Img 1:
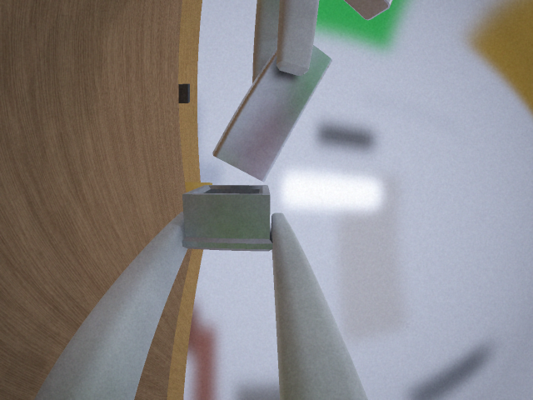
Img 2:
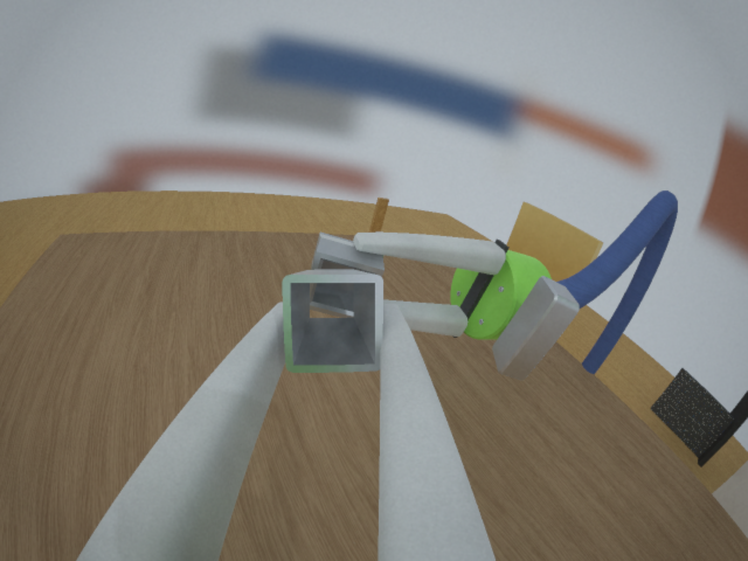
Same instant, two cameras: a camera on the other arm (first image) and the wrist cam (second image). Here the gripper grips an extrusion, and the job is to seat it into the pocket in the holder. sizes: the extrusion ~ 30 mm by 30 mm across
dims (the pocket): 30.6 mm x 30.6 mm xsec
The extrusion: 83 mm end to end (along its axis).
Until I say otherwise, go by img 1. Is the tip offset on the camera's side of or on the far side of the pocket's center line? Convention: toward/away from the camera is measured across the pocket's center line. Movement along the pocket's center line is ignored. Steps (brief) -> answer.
Img 1: tip at (236, 166), pocket at (231, 188)
Img 2: tip at (331, 296), pocket at (341, 289)
Let g be the gap along the axis, d the offset away from img 1's camera, and s the offset to the right in img 1
s ≈ 2.8 mm
In img 1 it looks 12.8 mm out along the axis: 0.99 g + 0.12 d = 12.8
In img 2 it looks -5.1 mm across the axis (right is positive): -1.0 d + 0.04 s = -5.1
Solving: g = 12.3 mm, d = 5.2 mm
Answer: far side
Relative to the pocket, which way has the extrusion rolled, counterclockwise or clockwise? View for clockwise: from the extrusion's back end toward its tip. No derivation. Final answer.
counterclockwise
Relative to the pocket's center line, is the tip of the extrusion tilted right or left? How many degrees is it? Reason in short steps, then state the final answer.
Tip at (236, 166)
50 mm back along its center line: (278, 92)
If it were straight, that would be at (237, 82)
The difference has a component of 40.4 px right
At about 1.71 px/mm, that's 40.4 / 1.71 = 23.6 mm
Its back end leans asin(23.6 / 50) = 28° that way, so its tip points left
Answer: 28° left
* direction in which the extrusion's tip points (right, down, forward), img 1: [-0.48, 0.87, 0.11]
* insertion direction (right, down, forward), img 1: [-0.01, 0.98, 0.17]
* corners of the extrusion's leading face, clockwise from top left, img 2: (305, 269), (357, 269), (357, 321), (305, 322)
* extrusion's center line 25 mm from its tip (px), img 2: (331, 301)
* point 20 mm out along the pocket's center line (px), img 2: (339, 309)
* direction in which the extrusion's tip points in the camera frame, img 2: [-0.15, -0.05, 0.99]
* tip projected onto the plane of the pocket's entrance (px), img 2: (333, 284)
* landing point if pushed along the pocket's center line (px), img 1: (236, 187)
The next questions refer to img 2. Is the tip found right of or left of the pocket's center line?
left
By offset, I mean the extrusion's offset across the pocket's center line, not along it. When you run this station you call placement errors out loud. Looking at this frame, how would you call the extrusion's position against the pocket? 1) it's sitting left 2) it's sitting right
1
